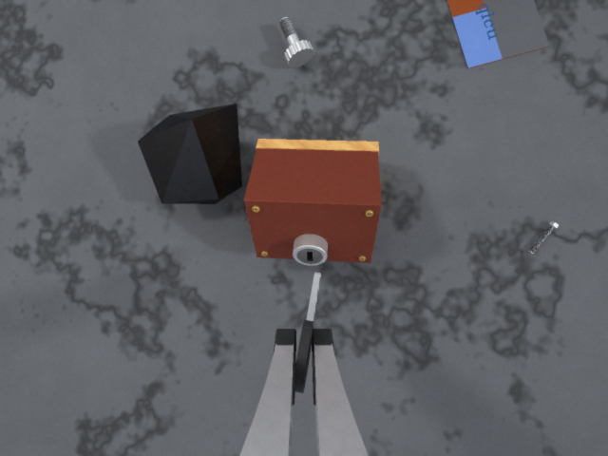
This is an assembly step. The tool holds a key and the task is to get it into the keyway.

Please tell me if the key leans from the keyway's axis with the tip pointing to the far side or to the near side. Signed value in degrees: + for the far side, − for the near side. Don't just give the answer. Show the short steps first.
If it were straight, the key would be seen about 57° from end-on
It's seen about 56° from end-on
Its back end leans 57 - 56 = 1° to the near side, so its tip points to the far side
Final answer: 1

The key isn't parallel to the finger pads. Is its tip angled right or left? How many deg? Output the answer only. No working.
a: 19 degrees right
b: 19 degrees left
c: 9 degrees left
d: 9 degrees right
d

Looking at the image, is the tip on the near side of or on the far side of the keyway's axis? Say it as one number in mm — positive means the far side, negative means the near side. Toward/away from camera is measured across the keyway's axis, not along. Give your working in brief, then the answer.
Tip at x=317, y=274, keyway at x=309, y=256
Gap along the axis ≈ 20.9 mm
Pushed straight in, it lands at x=320, y=239
Its miss has a component of 17.2 px to the near side
Scale that way ≈ 1.11 px/mm
Offset = 17.2 / 1.11 = 15.5 mm
Final answer: -15.5

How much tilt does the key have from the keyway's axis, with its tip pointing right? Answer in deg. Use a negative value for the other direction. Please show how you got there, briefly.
Tip at x=317, y=274
50 mm back along its center line: x=300, y=377
If it were straight, that would be at x=310, y=380
The difference has a component of 10.3 px left
At about 2.53 px/mm, that's 10.3 / 2.53 = 4.1 mm
Its back end leans asin(4.1 / 50) = 5° that way, so its tip points right
Final answer: 5

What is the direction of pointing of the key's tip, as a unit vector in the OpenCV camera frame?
[0.16, -0.74, 0.65]

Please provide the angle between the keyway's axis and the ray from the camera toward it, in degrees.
55 degrees
